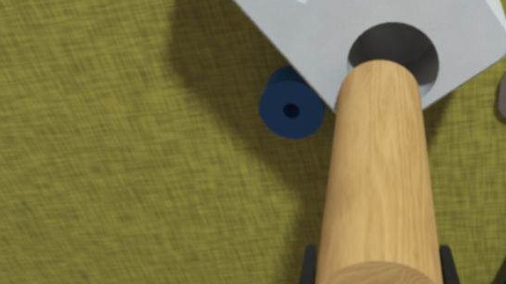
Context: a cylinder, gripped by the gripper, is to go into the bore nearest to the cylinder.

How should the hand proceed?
Move the cylinder 4.2 mm right and 12.3 mm to the near side. Then guide it straight in.
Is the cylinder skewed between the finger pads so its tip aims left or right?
right
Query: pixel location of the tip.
(379, 98)
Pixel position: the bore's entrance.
(392, 67)
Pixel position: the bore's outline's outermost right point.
(438, 69)
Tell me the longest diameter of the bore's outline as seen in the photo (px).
92 px
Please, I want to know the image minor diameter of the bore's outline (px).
86 px
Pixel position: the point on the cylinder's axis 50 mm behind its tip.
(379, 170)
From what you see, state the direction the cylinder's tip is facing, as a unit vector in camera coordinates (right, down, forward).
[0.03, -0.60, 0.80]
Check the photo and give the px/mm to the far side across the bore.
2.5
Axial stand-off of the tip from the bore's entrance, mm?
1.9 mm
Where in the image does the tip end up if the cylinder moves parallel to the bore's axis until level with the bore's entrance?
(379, 96)
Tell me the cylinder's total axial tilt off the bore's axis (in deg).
2.7°
